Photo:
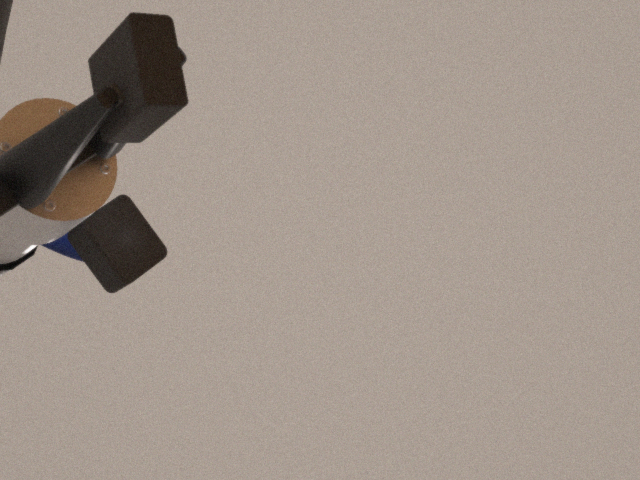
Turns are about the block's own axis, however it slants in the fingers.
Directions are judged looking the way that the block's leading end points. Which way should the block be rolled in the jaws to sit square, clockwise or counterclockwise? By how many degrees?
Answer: Clockwise, 30°

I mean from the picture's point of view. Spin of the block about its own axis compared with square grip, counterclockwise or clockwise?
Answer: Clockwise

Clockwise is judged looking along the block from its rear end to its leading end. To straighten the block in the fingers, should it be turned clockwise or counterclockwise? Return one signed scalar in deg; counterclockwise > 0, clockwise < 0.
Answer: -30
